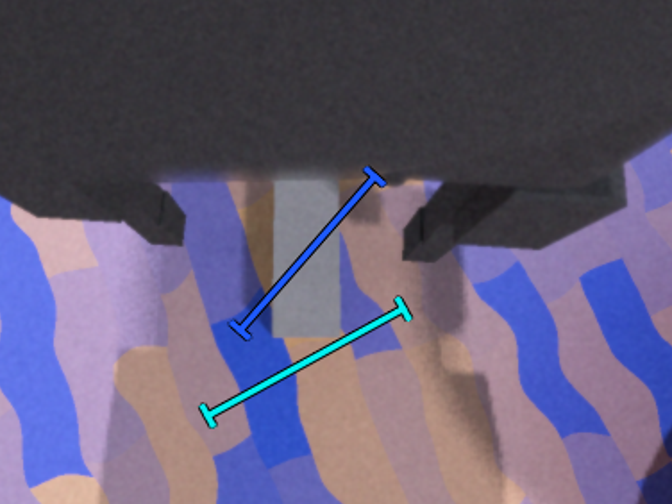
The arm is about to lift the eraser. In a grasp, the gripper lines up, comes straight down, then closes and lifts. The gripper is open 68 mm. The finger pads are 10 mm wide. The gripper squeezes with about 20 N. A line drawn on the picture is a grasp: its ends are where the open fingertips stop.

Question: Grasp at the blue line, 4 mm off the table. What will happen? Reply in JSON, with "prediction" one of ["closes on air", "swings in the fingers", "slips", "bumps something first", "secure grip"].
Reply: {"prediction": "secure grip"}
